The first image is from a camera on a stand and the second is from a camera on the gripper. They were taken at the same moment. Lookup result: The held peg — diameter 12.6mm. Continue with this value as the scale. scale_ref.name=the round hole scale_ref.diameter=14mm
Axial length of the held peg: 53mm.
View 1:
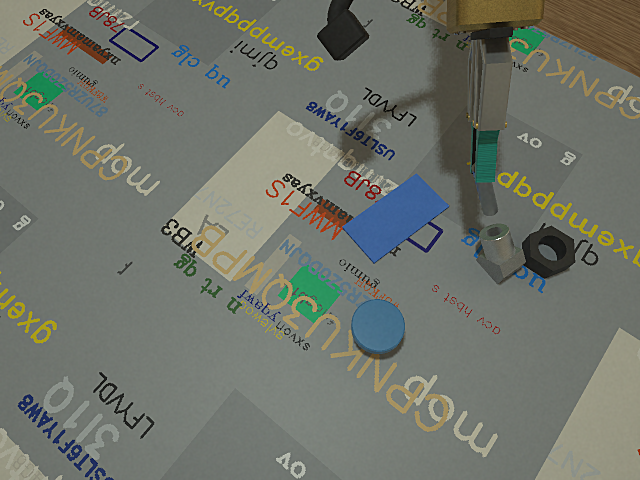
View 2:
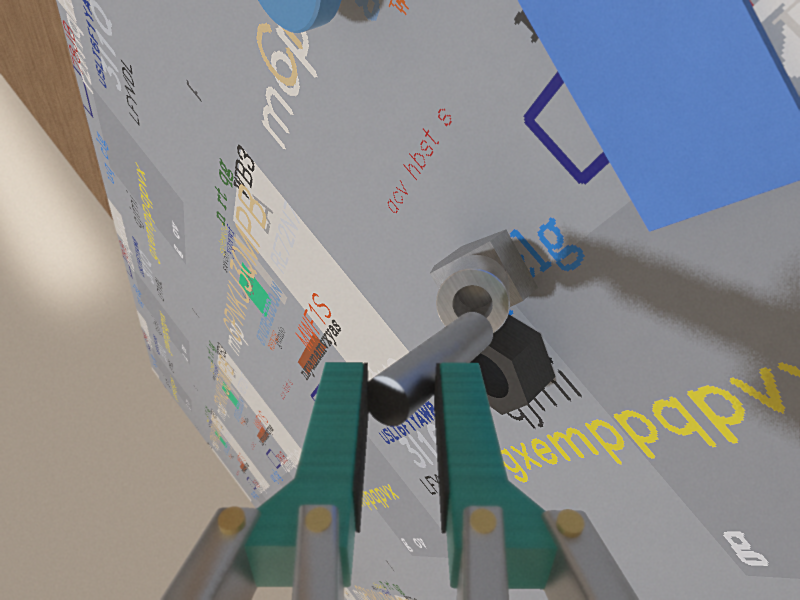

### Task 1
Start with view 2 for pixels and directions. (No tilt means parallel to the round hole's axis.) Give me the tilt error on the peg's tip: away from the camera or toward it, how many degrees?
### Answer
Toward the camera, 3°

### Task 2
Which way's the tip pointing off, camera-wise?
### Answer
Toward the camera.

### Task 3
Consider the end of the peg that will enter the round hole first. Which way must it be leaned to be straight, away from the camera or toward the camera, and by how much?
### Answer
Away from the camera, 3°

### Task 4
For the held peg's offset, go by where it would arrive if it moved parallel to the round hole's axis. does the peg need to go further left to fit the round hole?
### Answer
yes

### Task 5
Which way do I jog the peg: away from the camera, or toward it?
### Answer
toward

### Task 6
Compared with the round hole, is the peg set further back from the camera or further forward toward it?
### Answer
Further back

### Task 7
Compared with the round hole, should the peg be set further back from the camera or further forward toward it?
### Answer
Further forward

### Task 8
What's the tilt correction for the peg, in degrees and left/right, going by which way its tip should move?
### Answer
19° left

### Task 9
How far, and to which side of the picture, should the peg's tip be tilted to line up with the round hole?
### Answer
19° to the left
